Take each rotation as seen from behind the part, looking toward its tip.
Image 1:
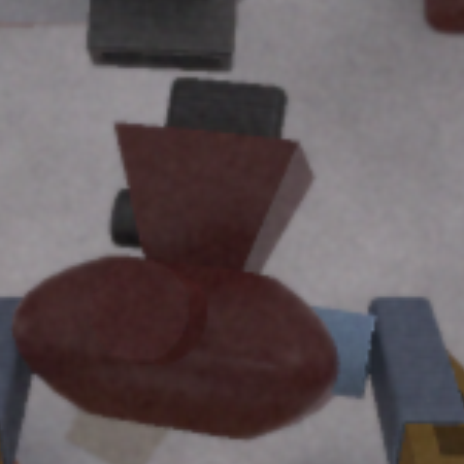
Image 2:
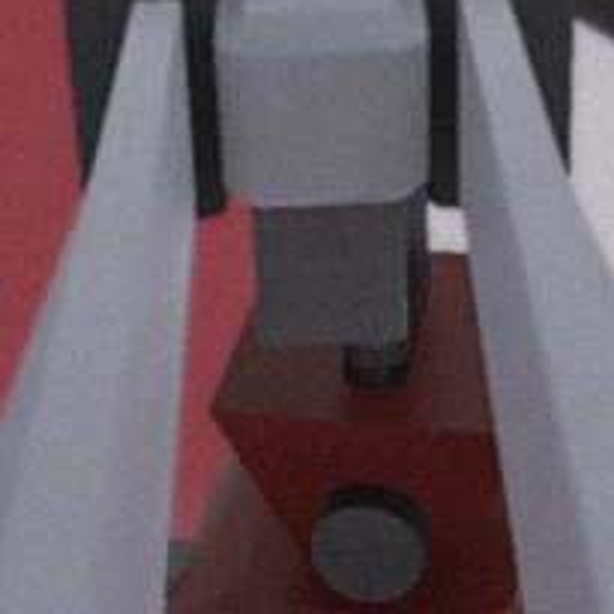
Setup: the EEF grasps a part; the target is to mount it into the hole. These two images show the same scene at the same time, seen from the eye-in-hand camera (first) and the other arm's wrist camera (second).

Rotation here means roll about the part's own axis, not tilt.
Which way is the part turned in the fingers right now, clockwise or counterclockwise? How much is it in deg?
12 degrees counterclockwise
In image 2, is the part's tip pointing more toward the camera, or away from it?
Toward
